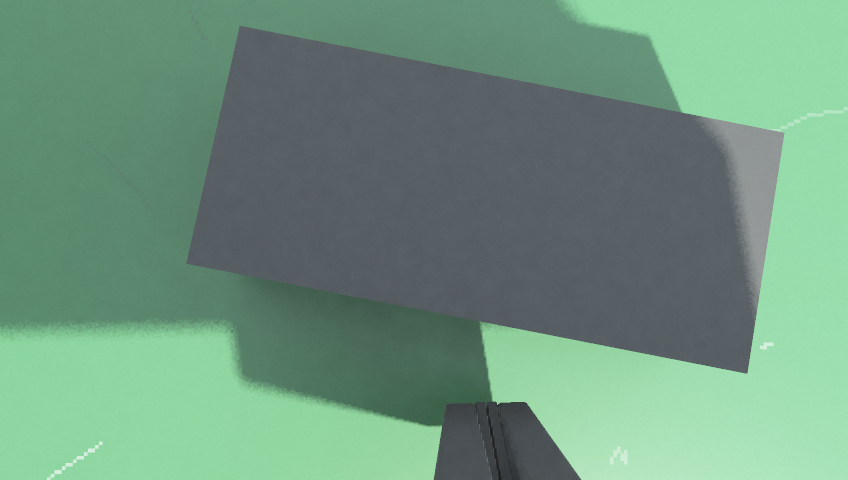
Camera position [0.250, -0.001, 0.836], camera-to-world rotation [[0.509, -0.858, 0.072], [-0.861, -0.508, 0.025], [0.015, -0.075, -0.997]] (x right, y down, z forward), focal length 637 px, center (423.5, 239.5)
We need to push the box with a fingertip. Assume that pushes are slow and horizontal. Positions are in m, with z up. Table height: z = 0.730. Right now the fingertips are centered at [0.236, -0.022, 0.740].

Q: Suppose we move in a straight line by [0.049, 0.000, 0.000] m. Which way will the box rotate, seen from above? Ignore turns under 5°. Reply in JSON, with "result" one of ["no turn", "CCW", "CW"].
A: {"result": "CCW"}

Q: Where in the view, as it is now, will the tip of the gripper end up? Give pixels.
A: [646, 158]

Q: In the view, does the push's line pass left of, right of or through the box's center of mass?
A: Right of it
